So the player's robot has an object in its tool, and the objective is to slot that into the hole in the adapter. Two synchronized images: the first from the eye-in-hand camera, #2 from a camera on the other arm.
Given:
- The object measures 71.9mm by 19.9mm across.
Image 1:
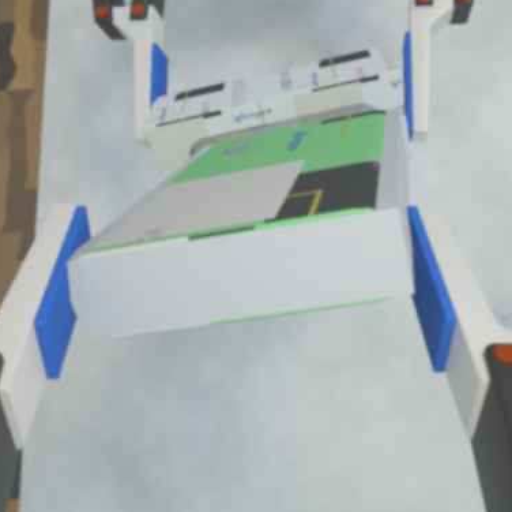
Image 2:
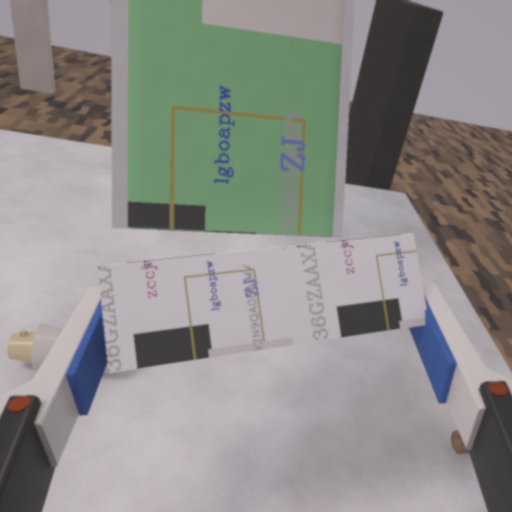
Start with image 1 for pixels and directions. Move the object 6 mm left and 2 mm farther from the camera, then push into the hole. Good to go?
Not yet. Tilt the object's back end 10° right and 13° farther from the camera, pivoting on its leading end. Then make that move, and guide it straight in.
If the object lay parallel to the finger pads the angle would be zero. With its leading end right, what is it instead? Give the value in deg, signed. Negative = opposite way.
+12
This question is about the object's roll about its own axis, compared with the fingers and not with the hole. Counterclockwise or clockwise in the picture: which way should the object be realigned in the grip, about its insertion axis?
clockwise
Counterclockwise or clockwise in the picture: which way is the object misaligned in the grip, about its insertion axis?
counterclockwise
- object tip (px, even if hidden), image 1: (303, 152)
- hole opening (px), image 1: (286, 147)
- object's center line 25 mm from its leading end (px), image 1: (292, 169)
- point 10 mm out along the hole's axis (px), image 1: (287, 159)
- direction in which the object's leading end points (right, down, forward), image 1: [0.14, -0.32, 0.94]
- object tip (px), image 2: (232, 232)
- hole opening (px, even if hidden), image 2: (254, 260)
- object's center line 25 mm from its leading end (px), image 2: (234, 155)
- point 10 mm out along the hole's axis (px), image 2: (250, 231)
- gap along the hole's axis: 10 mm
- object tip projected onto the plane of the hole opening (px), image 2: (236, 261)
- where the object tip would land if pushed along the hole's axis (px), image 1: (301, 140)
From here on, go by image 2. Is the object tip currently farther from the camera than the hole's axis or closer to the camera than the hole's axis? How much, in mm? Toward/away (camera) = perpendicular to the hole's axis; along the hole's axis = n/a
2 mm closer
